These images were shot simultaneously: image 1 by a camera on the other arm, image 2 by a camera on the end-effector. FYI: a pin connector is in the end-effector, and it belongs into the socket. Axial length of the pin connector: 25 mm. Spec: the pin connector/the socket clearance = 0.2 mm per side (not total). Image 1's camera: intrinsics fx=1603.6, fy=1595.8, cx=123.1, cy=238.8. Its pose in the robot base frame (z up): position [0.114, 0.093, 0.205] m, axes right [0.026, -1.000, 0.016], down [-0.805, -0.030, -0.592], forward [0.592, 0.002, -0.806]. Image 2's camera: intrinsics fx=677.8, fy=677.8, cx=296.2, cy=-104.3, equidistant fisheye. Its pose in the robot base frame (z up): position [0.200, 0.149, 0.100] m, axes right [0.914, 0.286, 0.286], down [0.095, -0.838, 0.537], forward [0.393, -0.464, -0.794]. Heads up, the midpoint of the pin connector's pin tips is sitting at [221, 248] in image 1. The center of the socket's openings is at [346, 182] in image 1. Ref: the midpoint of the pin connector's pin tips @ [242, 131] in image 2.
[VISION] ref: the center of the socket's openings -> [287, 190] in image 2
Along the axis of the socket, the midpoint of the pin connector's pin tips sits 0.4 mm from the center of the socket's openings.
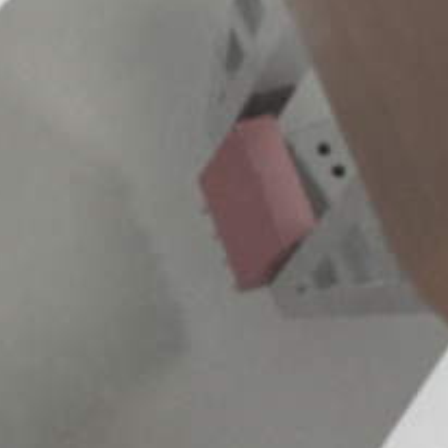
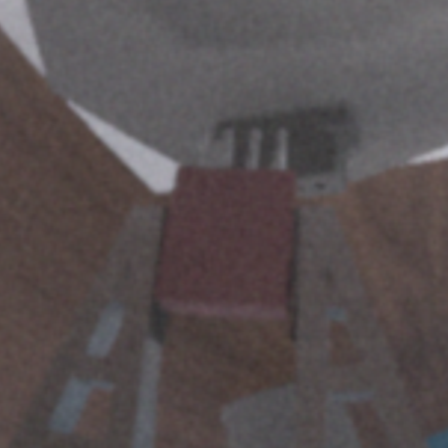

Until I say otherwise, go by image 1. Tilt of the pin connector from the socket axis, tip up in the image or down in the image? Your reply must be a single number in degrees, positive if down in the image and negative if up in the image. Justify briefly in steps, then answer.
Tip at [221, 248]
20 mm back along its center line: [266, 194]
If it were straight, that would be at [264, 187]
The difference has a component of 6.6 px down in the image
At about 8.26 px/mm, that's 6.6 / 8.26 = 0.8 mm
Its rear end leans asin(0.8 / 20) = 2° that way, so its tip points up in the image
Answer: -2
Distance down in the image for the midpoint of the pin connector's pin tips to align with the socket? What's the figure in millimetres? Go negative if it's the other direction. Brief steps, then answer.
Tip at [221, 248], socket at [346, 182]
Gap along the axis ≈ 0.4 mm
Pushed straight in, it lands at [220, 250]
Its miss has a component of 77.0 px down in the image
Scale that way ≈ 7.39 px/mm
Offset = 77.0 / 7.39 = 10.4 mm
Answer: -10.4
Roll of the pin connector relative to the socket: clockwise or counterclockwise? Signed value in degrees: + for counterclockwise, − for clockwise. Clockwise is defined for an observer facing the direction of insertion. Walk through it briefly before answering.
Across its tip, its midline runs from [204, 205] to [237, 292]
Matched to the socket, that would run from [196, 209] to [245, 289]
So it's rolled about 11° clockwise
Answer: -11
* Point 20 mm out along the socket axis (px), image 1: [400, 116]
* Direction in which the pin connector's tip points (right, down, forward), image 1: [-0.20, 0.31, 0.93]
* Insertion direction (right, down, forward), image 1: [-0.19, 0.35, 0.92]
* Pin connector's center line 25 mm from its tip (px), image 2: [221, 310]
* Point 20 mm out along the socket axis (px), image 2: [284, 311]
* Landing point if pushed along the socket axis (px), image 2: [243, 128]
